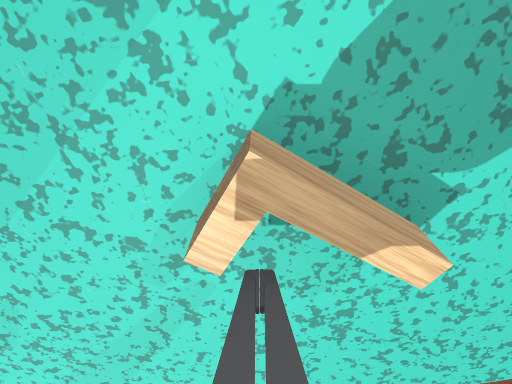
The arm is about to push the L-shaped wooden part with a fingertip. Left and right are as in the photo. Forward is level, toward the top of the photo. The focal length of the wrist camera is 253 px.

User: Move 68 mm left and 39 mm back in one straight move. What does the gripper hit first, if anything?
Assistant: Nothing

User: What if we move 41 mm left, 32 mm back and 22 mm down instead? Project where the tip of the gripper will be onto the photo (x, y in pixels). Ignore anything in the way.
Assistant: [198, 281]

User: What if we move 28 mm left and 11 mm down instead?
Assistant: [212, 258]
